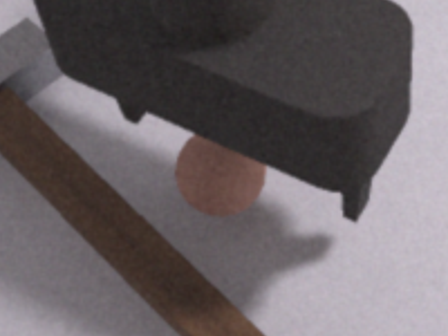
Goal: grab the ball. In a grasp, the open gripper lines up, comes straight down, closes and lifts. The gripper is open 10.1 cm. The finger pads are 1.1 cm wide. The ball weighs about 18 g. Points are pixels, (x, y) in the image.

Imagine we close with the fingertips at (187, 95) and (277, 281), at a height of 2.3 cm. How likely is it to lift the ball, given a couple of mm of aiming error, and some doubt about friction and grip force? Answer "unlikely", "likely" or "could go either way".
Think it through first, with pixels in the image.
Way in: clear.
The fingers overlap it by 1.6 cm from their tips.
Width at the pads: 3.7 cm
Once gripped, the pads press on it about 10° from head-on.
Weight: about 18 g
Center of mass: (220, 170), 0.1 cm horizontally from the middle of where it's gripped
The pads can hold that.
Answer: likely
